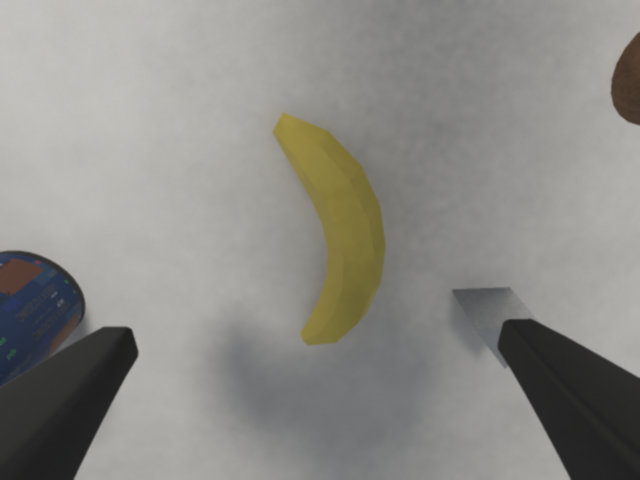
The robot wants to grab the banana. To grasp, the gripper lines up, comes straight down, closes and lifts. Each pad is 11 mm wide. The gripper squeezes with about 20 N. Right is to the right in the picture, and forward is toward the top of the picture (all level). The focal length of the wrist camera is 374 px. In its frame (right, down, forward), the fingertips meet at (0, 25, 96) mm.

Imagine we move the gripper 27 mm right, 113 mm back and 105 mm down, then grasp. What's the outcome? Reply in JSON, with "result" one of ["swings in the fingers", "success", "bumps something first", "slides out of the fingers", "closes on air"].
{"result": "closes on air"}
